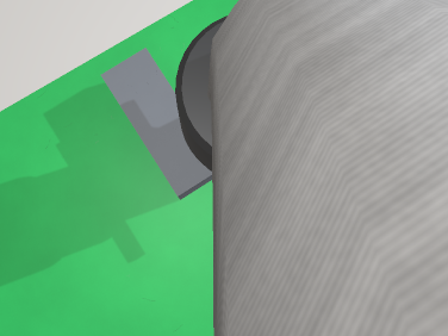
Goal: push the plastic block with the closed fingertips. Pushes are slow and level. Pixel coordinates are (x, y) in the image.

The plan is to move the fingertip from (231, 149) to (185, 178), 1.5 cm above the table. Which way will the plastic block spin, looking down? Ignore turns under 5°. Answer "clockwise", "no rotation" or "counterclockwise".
clockwise
